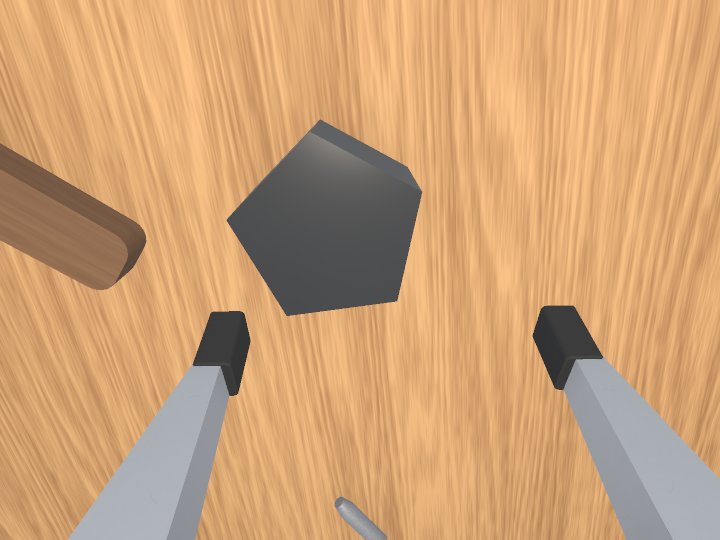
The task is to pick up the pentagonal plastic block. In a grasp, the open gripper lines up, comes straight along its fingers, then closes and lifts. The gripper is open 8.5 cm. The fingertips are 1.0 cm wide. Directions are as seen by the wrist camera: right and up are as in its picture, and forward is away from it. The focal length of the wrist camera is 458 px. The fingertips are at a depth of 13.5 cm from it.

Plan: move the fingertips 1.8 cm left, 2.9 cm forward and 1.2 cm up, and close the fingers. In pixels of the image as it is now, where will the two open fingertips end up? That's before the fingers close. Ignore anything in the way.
(218, 282) and (456, 278)

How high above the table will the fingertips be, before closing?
2.6 cm

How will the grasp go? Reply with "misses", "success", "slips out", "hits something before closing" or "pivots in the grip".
success

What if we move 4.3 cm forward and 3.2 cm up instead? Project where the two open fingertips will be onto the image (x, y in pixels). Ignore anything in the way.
(275, 229) and (493, 225)

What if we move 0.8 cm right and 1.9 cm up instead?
(276, 263) and (564, 258)
